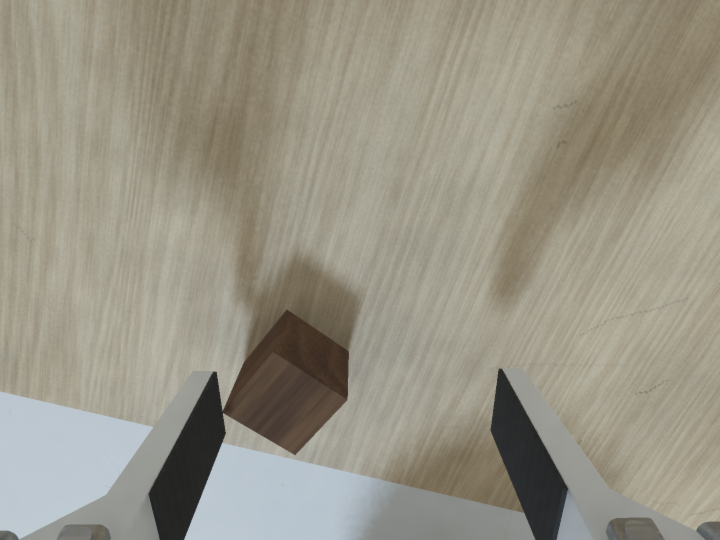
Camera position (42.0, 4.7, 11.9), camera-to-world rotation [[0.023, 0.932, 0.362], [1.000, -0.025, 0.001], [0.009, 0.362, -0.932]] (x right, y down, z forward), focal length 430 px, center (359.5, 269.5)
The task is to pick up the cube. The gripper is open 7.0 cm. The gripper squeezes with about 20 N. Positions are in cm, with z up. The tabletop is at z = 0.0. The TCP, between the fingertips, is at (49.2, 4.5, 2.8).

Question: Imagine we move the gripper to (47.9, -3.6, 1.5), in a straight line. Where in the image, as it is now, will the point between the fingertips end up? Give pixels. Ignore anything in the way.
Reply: (62, 337)

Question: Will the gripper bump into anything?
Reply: Yes

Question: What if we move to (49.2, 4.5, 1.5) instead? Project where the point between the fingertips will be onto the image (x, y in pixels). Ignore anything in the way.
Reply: (357, 371)

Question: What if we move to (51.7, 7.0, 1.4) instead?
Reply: (440, 434)

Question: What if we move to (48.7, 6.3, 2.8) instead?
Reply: (427, 385)
